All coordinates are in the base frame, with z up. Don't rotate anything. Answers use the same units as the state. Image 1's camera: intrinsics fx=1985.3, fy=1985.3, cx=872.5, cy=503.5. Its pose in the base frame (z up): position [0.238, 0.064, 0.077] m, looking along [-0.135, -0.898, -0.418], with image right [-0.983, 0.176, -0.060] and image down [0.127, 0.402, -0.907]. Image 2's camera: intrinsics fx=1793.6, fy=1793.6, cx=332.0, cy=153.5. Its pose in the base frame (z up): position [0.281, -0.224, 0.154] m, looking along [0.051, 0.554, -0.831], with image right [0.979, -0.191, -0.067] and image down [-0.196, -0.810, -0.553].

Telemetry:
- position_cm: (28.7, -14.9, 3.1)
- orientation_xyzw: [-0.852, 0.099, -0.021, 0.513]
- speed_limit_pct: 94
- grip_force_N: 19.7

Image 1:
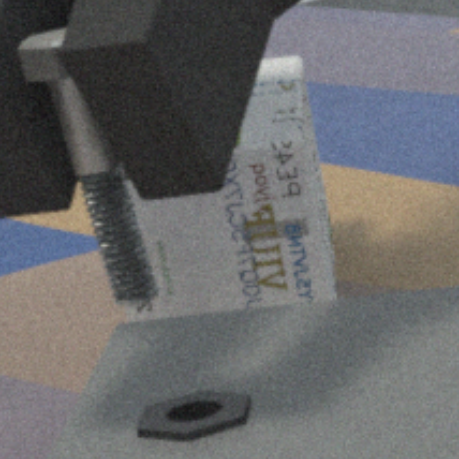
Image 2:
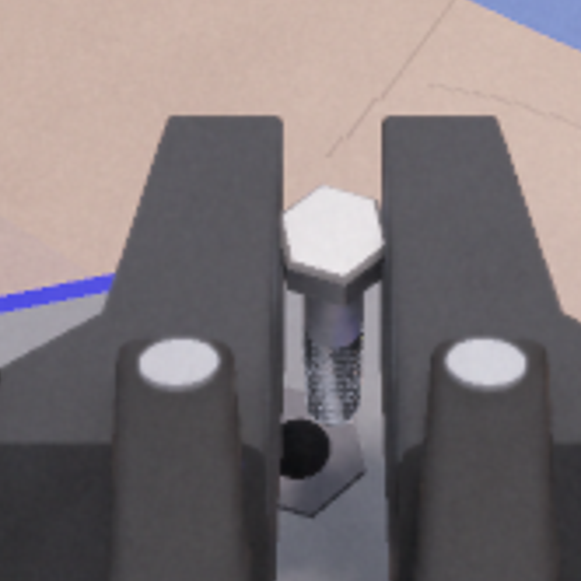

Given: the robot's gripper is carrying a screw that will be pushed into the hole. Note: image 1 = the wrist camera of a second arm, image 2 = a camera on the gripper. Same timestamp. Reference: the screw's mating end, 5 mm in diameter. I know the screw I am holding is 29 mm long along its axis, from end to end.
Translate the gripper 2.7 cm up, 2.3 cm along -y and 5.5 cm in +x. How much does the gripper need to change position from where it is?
(5.5, -2.3, 2.7)
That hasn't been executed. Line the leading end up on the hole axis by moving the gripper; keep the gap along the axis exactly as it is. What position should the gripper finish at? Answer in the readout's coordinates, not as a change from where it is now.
(28.3, -14.7, 3.1)
